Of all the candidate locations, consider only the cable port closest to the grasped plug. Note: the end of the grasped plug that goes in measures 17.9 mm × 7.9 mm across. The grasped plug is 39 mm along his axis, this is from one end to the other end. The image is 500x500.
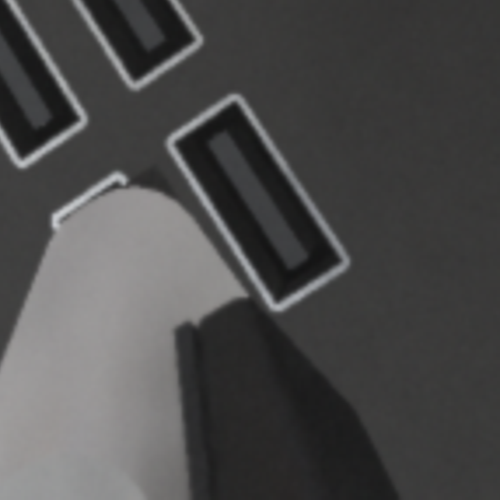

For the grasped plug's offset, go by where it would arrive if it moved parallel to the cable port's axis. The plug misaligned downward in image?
Yes

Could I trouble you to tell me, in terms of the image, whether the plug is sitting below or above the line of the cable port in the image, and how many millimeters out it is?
Below, 0.9 mm

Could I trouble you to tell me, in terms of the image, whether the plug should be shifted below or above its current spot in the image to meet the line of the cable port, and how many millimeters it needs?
Above, 0.9 mm

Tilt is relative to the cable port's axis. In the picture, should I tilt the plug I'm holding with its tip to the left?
No

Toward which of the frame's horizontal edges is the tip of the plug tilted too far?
Toward the top edge

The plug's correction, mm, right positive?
2.7 mm

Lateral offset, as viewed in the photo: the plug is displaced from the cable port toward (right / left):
Left
